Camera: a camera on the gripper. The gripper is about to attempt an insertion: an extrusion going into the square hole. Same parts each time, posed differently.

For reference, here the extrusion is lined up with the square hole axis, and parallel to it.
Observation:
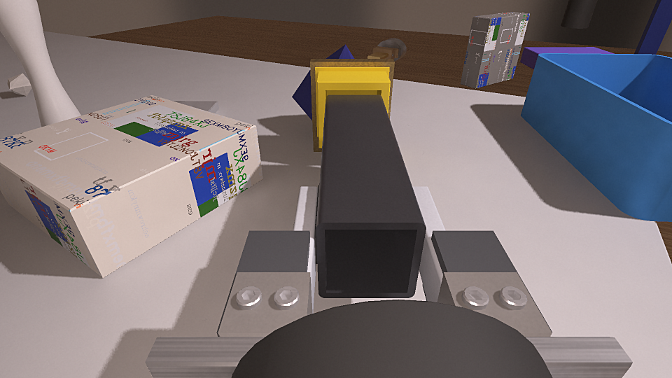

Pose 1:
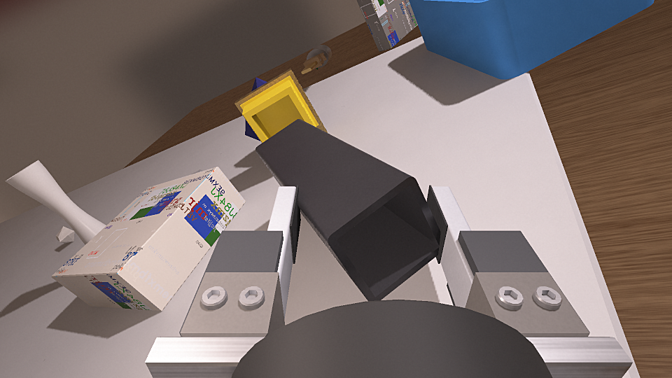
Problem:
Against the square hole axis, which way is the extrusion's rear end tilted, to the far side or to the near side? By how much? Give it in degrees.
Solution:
6 deg to the near side
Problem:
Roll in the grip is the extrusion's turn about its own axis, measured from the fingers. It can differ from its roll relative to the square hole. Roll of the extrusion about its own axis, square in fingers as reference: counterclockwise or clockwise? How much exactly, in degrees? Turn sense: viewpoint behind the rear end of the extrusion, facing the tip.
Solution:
30 deg counterclockwise
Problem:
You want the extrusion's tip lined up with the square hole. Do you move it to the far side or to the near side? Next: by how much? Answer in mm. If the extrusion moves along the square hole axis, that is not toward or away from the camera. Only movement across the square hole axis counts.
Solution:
1.7 mm to the far side
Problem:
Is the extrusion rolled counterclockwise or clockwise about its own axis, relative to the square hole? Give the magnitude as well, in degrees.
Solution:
0 deg
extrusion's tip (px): [291, 155]
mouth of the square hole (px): [281, 123]
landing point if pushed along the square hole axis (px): [286, 120]
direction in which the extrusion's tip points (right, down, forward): [-0.37, -0.32, 0.87]

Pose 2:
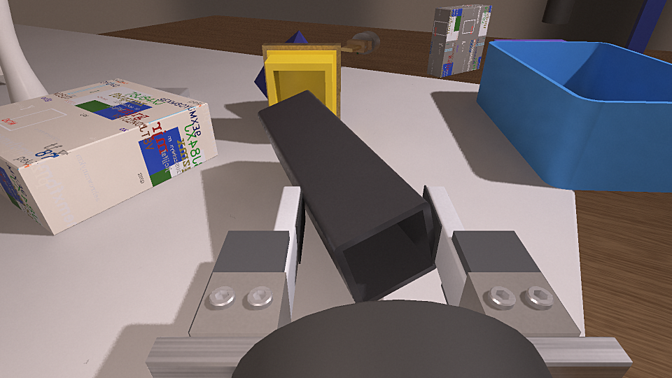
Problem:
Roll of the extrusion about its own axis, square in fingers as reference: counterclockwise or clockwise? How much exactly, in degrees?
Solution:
17 deg counterclockwise
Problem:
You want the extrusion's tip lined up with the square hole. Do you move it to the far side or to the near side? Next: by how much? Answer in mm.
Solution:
5.3 mm to the near side
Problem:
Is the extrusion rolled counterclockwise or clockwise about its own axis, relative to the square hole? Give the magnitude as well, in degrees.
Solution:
17 deg counterclockwise
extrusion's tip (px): [293, 125]
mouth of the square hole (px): [300, 96]
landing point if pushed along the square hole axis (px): [298, 104]
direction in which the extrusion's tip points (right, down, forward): [-0.36, -0.50, 0.78]

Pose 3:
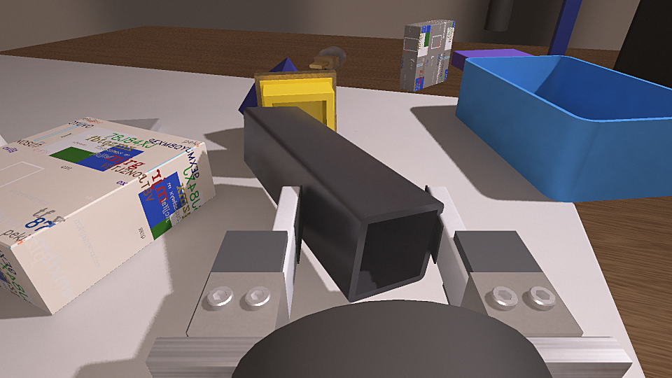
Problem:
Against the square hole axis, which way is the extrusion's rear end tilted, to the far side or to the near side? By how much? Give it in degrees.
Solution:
1 deg to the near side
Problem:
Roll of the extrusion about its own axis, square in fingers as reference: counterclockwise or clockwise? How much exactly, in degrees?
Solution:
7 deg clockwise
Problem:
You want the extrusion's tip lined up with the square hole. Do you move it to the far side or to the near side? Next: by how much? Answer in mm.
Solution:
4.4 mm to the far side
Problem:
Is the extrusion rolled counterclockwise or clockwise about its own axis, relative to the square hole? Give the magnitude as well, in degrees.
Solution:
8 deg clockwise
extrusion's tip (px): [271, 134]
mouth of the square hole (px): [301, 127]
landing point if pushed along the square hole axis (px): [271, 122]
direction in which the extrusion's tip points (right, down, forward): [-0.48, -0.44, 0.76]

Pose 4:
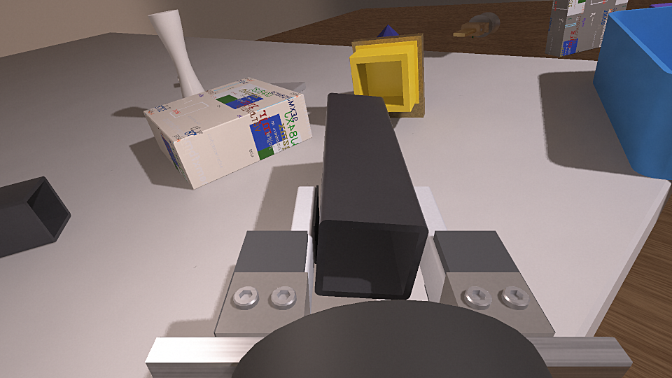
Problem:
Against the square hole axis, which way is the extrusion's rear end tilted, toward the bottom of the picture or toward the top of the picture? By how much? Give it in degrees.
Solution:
3 deg up
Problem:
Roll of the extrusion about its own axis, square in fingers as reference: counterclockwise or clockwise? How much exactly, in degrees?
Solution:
5 deg clockwise
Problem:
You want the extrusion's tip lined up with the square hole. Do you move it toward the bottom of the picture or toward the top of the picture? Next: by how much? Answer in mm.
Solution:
0.1 mm down
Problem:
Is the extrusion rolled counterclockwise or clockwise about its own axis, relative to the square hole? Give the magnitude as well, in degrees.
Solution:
14 deg clockwise
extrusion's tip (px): [353, 121]
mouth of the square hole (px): [380, 85]
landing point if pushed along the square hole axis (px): [380, 84]
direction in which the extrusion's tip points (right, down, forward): [0.00, -0.54, 0.84]

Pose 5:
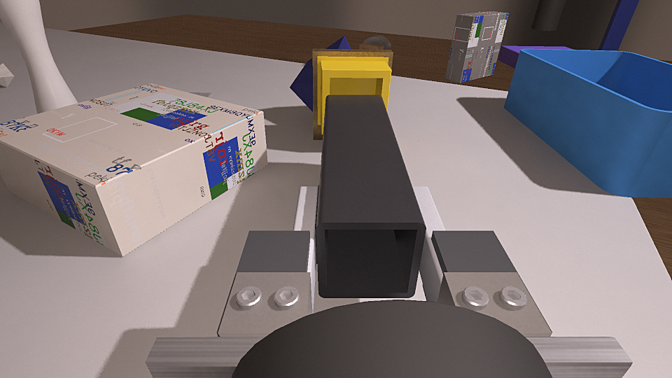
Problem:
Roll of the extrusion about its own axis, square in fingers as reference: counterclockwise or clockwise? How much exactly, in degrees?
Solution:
0 deg
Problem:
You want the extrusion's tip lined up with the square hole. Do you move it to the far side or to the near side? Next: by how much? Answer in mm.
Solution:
2.2 mm to the near side
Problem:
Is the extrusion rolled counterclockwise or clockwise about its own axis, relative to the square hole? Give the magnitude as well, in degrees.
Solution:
1 deg counterclockwise
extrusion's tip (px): [353, 121]
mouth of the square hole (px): [355, 103]
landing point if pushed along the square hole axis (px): [349, 109]
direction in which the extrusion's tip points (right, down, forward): [0.00, -0.54, 0.84]

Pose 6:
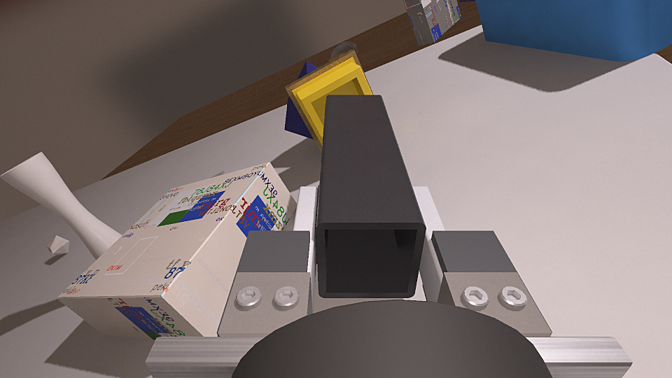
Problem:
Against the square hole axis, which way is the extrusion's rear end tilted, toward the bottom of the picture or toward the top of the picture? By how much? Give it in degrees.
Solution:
7 deg down
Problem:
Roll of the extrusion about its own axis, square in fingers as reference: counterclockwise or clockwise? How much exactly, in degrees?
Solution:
0 deg
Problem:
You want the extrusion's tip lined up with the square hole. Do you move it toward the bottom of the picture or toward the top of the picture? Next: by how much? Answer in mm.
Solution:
0.1 mm down
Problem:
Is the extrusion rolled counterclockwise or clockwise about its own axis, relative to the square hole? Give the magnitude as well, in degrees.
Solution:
26 deg clockwise
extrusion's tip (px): [353, 121]
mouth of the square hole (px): [344, 112]
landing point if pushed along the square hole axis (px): [344, 112]
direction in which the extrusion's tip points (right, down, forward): [0.00, -0.54, 0.84]

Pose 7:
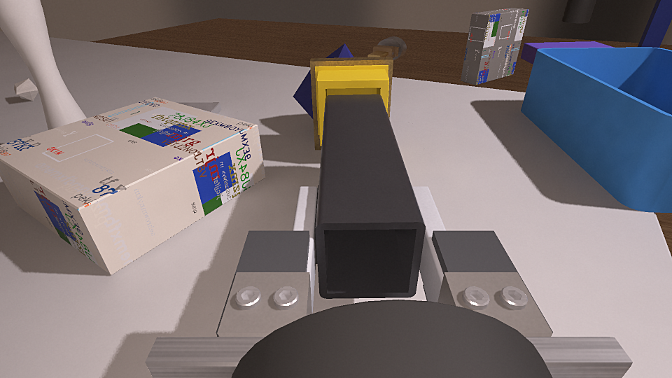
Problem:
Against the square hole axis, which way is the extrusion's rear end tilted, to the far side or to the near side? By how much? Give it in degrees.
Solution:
0 deg
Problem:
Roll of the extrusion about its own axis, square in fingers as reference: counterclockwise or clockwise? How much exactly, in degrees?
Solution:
1 deg counterclockwise
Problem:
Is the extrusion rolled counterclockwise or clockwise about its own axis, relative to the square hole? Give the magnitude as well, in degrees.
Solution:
0 deg
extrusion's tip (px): [353, 121]
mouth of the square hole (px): [352, 114]
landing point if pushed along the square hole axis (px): [352, 114]
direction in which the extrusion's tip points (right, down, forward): [0.00, -0.54, 0.84]
